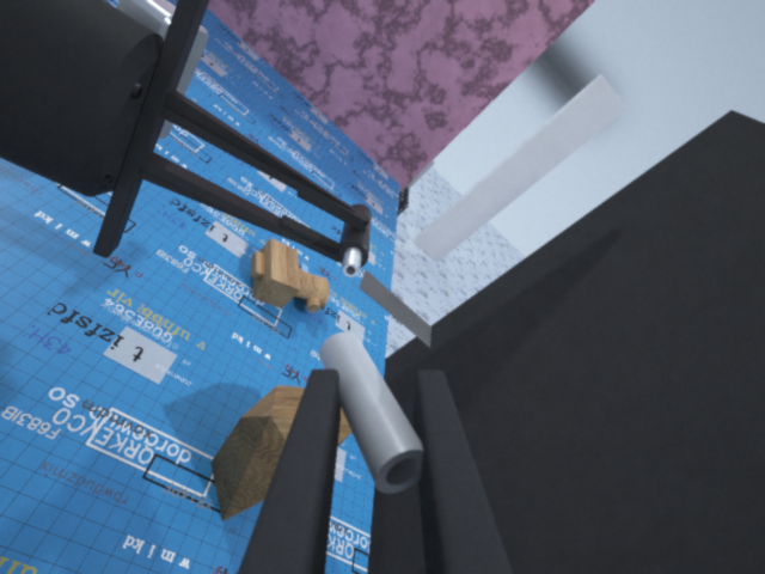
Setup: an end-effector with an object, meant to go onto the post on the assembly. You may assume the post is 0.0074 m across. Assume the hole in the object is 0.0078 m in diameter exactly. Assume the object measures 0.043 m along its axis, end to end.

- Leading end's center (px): [340, 349]
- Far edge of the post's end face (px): [349, 277]
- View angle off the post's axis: 25.3°
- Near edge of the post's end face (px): [351, 263]
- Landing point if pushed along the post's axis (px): [350, 279]
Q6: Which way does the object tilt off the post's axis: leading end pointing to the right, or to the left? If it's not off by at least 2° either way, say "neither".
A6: Left
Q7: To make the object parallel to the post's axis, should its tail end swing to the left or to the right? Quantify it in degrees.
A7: 22.5° left
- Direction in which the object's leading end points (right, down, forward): [-0.37, -0.47, 0.80]
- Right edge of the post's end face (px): [358, 271]
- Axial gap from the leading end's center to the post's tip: 45.9 mm
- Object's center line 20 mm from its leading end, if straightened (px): [333, 397]
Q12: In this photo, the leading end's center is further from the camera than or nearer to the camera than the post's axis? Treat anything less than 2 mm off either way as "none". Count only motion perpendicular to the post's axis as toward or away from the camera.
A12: Further
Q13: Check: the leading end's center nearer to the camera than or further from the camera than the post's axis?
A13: Further
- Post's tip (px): [350, 270]
